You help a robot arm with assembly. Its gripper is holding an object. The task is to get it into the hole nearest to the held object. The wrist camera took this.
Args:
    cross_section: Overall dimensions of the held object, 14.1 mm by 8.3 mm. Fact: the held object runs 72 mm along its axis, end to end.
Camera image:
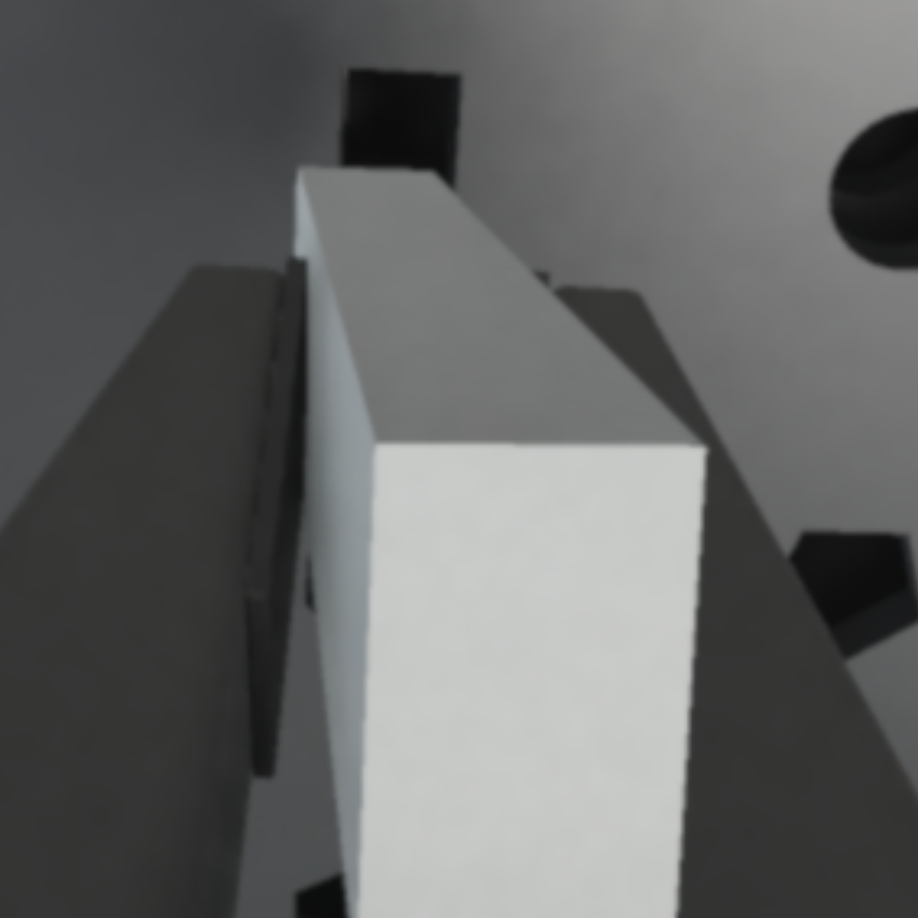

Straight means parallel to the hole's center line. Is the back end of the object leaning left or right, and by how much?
Right, 4°

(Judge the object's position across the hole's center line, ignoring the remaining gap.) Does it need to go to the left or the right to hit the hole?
right

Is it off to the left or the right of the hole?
left

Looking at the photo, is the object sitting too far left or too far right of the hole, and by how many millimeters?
Too far left, 2.2 mm

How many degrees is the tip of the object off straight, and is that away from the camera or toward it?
16°, away from the camera
